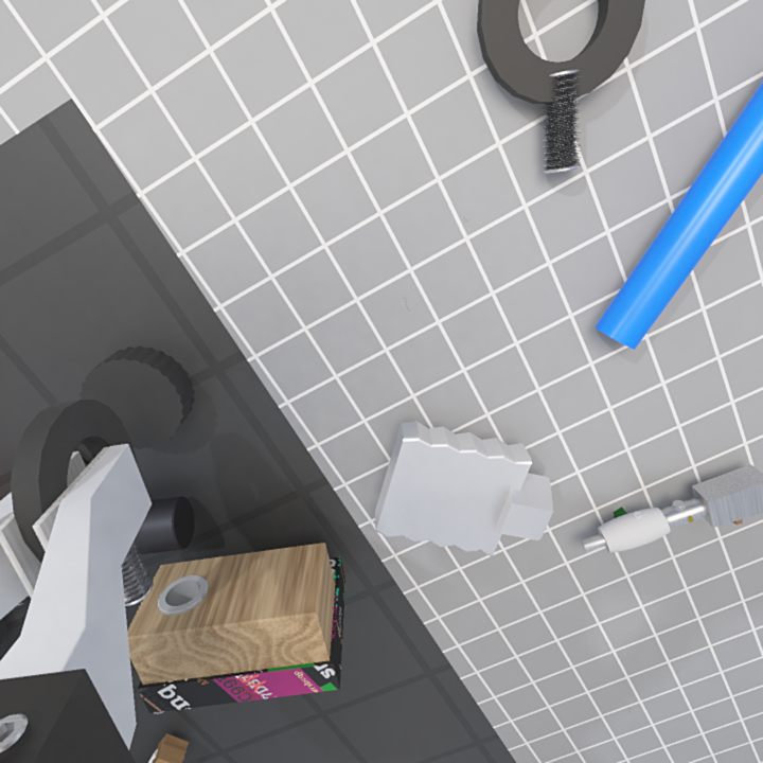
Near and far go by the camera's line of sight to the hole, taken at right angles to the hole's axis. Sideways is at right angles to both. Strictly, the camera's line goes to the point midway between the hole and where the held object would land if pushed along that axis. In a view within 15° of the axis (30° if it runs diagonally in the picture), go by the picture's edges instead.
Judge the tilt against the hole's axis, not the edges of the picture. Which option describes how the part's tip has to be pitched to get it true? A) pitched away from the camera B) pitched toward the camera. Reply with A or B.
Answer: B
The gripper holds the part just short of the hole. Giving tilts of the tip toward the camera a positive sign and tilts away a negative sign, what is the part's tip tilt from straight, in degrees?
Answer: -2°
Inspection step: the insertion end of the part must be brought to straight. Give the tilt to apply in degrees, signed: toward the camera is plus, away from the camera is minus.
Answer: 2°
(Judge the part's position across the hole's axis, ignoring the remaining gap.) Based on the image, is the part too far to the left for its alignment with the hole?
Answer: Yes
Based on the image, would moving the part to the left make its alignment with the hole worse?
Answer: Yes
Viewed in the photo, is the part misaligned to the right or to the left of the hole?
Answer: Left
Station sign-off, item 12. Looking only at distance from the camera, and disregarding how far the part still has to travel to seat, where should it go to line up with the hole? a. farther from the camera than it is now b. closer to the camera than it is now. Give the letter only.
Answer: a
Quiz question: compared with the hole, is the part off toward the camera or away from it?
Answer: Toward it
